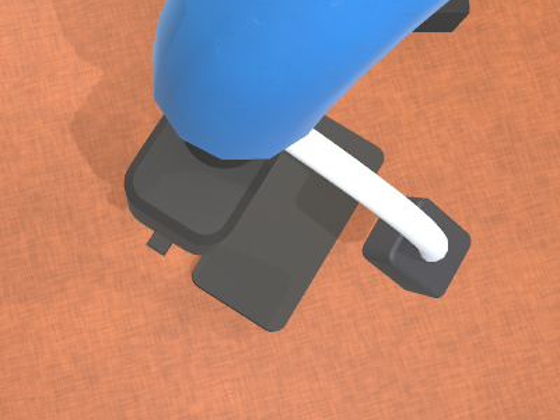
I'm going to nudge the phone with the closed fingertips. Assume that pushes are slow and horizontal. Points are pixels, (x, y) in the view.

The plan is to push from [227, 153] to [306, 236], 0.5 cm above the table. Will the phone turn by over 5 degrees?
No.
